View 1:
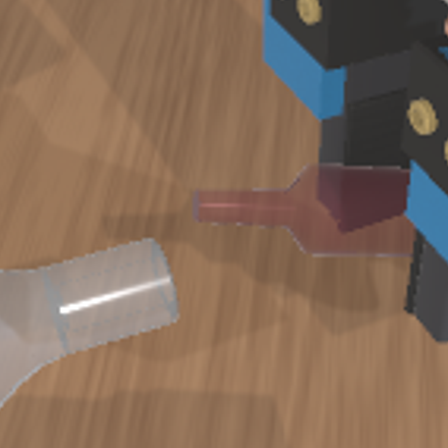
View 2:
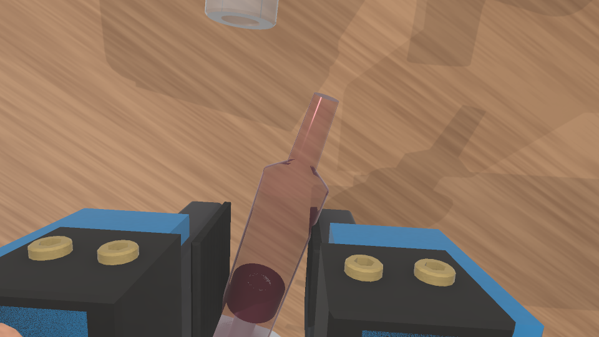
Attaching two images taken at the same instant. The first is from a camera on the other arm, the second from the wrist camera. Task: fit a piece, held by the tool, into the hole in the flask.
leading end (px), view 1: [196, 205]
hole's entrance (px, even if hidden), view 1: [164, 279]
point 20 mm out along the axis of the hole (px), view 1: [305, 240]
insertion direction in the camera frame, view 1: [-0.93, 0.29, -0.24]
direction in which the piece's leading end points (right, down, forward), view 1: [-0.97, 0.01, -0.25]
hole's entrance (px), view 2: [240, 21]
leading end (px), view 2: [326, 97]
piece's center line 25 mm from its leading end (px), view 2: [283, 214]
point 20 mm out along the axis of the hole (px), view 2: [229, 142]
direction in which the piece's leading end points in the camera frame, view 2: [0.31, -0.88, -0.37]
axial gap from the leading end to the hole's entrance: 10.2 mm
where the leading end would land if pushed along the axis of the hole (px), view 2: [335, 36]
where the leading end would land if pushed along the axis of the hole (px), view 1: [128, 224]
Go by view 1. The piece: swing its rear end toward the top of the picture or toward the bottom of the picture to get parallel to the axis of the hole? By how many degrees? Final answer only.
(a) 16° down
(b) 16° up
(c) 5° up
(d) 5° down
b
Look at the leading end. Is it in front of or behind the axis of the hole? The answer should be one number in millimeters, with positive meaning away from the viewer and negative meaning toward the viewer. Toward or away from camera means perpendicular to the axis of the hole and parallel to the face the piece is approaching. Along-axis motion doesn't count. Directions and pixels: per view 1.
13.5
